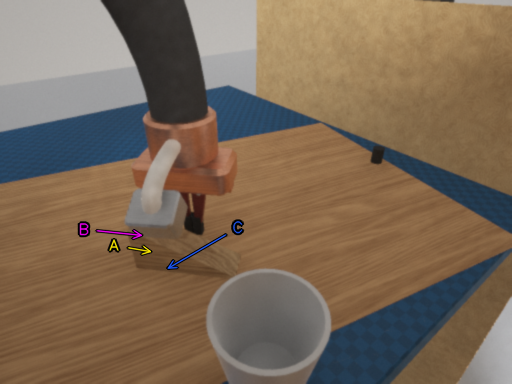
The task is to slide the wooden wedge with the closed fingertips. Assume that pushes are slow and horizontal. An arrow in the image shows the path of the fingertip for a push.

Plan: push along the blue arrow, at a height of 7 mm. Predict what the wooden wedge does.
It slides, and turns clockwise by about 35° (seen from above).
